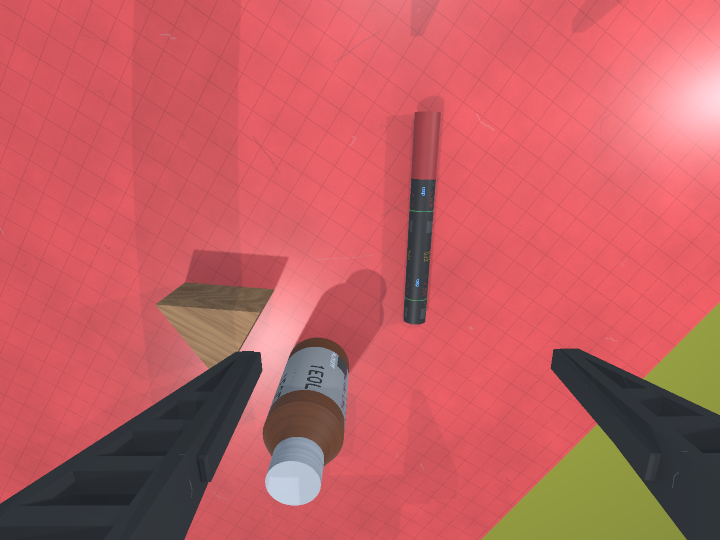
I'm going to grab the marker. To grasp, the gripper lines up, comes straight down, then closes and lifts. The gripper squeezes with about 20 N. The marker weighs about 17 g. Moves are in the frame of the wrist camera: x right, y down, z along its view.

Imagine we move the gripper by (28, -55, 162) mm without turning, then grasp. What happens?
It's held firmly, and lifts cleanly.
